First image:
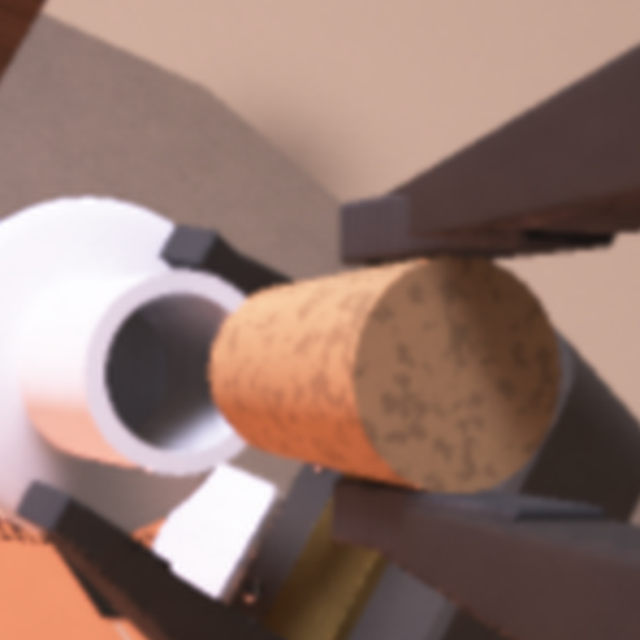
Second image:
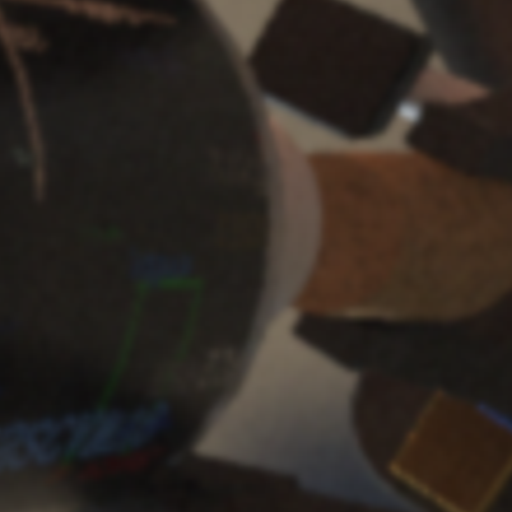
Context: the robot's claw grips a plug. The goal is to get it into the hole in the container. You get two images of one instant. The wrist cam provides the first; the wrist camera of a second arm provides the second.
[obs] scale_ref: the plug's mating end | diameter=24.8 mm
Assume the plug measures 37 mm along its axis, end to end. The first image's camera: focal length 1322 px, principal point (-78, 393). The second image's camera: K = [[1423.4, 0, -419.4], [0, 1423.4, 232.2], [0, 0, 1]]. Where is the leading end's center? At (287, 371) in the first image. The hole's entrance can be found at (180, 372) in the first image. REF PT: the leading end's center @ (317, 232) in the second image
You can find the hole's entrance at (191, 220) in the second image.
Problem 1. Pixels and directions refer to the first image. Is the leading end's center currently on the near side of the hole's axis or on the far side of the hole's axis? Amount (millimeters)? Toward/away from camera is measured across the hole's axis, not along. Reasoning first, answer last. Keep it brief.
Leading end at (287, 371), hole at (180, 372)
Gap along the axis ≈ 31.2 mm
Pushed straight in, it lands at (194, 369)
Its miss has a component of 13.7 px to the far side
Scale that way ≈ 5.87 px/mm
Offset = 13.7 / 5.87 = 2.3 mm
So: 2.3 mm to the far side
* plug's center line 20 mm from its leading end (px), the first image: (370, 372)
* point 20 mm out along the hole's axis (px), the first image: (235, 374)
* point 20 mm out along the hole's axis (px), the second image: (266, 220)
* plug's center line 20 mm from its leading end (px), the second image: (384, 234)
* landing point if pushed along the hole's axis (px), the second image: (204, 233)

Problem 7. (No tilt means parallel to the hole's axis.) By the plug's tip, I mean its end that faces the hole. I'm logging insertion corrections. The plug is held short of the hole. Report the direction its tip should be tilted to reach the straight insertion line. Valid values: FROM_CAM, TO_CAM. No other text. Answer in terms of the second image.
TO_CAM

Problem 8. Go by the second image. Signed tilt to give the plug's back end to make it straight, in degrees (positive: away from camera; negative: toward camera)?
+2°
